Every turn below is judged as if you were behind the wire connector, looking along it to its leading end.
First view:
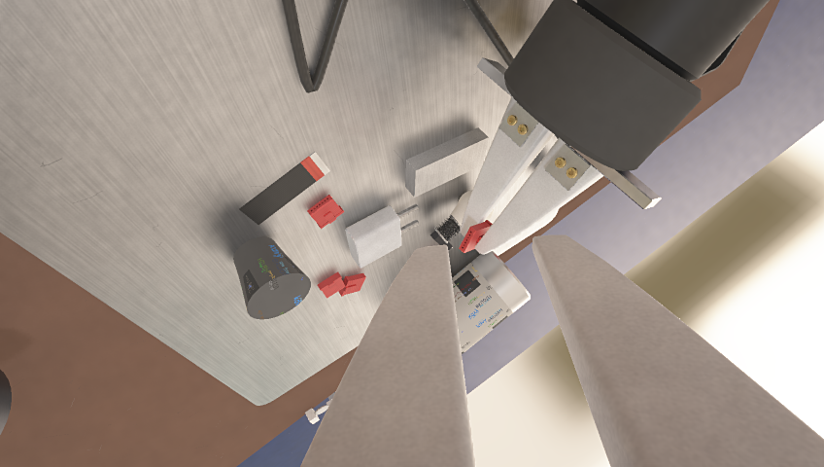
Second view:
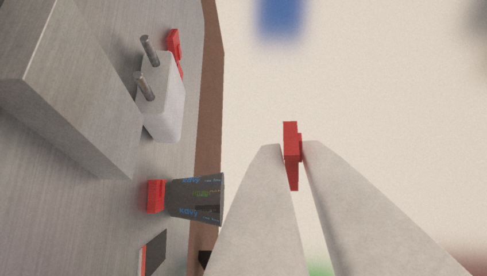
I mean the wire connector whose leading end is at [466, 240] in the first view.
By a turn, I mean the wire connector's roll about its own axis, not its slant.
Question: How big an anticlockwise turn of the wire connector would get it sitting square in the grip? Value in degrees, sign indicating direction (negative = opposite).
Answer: 6.5
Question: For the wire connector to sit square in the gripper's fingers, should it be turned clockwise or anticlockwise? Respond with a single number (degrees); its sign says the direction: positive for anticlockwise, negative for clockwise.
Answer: 6.5
